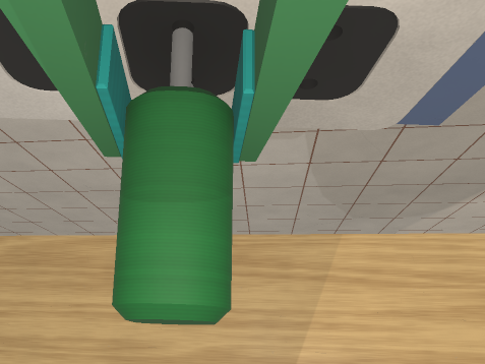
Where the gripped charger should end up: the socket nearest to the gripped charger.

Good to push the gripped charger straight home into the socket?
Yes. It's lined up and straight, so slide it straight in.

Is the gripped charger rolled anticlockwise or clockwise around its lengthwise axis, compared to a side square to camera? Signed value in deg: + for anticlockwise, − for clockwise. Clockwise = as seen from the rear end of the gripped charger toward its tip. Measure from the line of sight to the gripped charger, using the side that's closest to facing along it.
2.9

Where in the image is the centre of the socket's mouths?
(184, 56)

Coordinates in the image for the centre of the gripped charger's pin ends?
(183, 61)

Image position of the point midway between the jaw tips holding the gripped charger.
(181, 136)

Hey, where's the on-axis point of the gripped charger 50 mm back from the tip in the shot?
(175, 272)

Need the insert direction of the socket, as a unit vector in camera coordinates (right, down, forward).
[0.03, -0.98, 0.21]

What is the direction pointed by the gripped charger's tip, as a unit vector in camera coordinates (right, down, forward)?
[0.03, -0.98, 0.21]

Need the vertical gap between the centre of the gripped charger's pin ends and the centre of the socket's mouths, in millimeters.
1.2 mm

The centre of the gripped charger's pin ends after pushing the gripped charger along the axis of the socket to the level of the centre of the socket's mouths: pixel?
(184, 56)
